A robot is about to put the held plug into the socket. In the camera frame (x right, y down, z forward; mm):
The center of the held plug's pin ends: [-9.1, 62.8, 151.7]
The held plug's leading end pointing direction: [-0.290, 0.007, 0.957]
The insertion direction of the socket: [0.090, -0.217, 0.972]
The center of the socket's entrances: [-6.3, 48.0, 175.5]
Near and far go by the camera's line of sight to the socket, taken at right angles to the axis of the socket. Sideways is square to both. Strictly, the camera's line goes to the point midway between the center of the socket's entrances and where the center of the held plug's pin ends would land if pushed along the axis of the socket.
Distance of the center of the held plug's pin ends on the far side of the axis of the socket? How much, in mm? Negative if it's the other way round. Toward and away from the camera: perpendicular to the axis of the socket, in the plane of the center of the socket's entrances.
9
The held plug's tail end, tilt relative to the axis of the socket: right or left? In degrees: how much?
right, 18°
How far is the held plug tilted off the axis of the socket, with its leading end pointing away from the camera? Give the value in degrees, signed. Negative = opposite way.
18
